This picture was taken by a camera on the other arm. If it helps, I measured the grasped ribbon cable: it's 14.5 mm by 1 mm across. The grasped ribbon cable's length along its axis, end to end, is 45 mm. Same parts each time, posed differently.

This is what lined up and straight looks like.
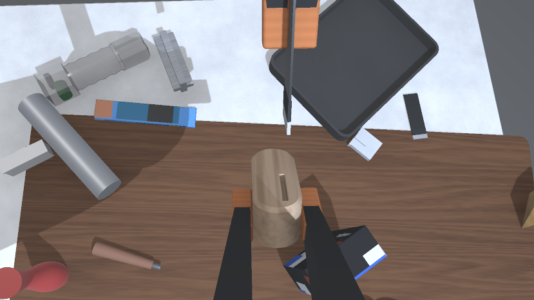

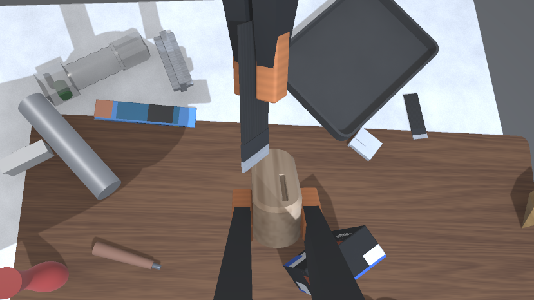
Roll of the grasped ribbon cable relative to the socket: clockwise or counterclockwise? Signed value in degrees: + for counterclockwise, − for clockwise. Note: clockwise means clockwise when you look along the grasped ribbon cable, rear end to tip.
-36

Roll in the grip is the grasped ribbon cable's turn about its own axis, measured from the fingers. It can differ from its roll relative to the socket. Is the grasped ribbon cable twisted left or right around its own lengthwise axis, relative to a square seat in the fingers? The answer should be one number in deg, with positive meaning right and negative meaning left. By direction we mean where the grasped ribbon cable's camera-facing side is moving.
-3

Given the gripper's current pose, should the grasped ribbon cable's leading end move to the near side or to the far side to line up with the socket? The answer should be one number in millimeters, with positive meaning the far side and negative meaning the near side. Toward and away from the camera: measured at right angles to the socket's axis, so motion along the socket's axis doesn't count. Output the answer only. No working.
-3

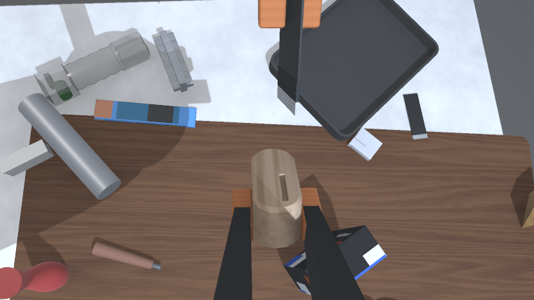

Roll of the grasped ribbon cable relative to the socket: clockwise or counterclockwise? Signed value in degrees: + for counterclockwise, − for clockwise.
16

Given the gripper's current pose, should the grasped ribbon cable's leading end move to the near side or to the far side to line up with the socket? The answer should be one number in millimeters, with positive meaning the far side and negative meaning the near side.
0

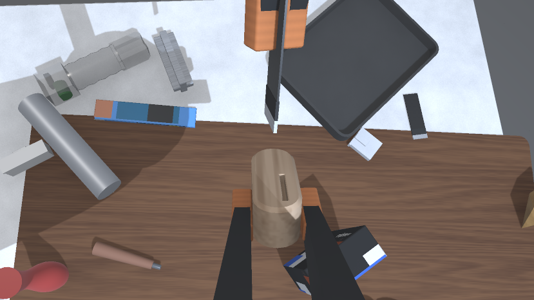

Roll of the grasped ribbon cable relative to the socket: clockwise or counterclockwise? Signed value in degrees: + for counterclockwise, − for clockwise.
9

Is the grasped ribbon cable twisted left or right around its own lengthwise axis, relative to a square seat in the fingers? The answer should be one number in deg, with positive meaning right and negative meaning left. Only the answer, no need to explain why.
-18

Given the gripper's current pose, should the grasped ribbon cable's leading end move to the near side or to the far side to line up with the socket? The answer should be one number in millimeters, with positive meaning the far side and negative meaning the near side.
-3

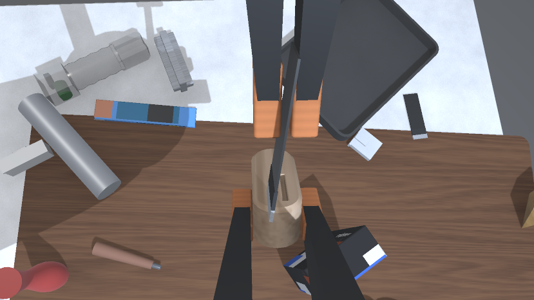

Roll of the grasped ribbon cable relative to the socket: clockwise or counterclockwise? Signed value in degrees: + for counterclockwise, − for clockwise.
0

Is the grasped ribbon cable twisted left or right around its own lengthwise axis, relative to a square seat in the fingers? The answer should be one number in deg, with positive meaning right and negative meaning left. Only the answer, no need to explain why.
0

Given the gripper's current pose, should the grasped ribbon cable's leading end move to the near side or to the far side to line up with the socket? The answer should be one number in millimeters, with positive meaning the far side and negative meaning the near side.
18

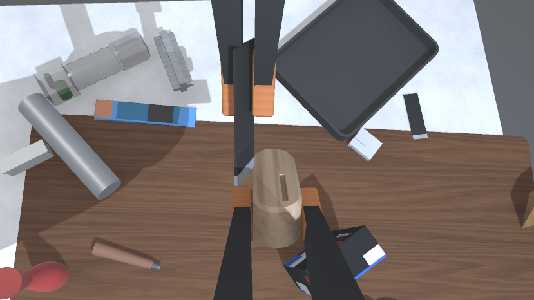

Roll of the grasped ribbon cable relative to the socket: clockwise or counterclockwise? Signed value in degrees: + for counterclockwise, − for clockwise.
-24

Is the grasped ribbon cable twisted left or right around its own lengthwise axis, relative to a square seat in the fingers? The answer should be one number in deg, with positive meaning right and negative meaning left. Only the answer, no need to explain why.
-21

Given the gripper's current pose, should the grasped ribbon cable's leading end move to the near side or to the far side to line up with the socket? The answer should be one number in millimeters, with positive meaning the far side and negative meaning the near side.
-6

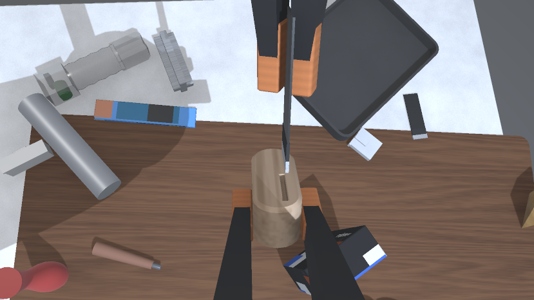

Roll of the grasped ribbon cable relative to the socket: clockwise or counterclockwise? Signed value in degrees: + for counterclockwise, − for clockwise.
0

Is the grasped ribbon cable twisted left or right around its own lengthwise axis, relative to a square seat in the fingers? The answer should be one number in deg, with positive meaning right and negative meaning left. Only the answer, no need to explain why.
22

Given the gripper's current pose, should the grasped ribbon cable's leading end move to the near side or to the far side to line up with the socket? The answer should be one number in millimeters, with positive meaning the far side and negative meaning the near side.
0

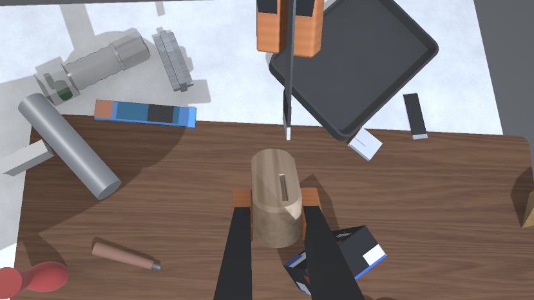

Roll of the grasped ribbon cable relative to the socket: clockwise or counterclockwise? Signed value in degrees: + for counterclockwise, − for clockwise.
0

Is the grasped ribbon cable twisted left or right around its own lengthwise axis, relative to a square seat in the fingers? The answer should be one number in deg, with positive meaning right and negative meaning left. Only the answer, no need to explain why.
25

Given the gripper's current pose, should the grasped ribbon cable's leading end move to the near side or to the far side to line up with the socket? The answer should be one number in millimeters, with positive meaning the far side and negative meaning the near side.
0
